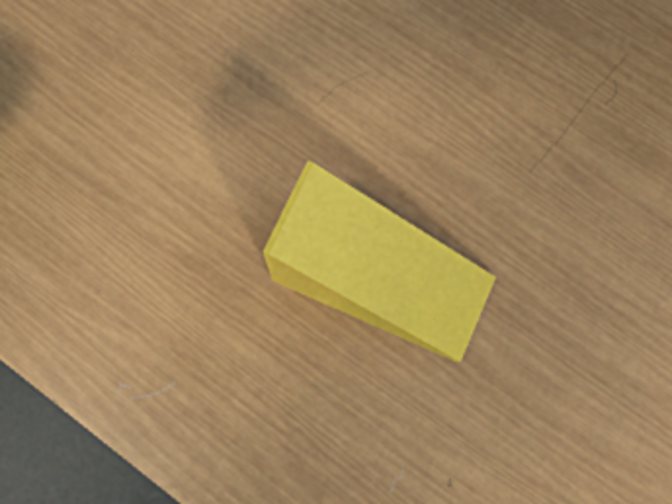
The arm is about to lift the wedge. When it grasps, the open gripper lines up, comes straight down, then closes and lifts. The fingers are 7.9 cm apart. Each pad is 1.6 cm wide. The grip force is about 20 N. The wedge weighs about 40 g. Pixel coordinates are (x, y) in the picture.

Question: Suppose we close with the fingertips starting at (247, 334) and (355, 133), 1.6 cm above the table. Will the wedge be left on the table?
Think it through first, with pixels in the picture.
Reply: Way in: clear.
The fingers overlap it by 1.9 cm from their tips.
Width at the pads: 3.2 cm
Once gripped, the pads press on it head-on.
Weight: about 40 g
Center of mass: (358, 259), 2.2 cm horizontally from the middle of where it's gripped
The pads can hold that.
Answer: No
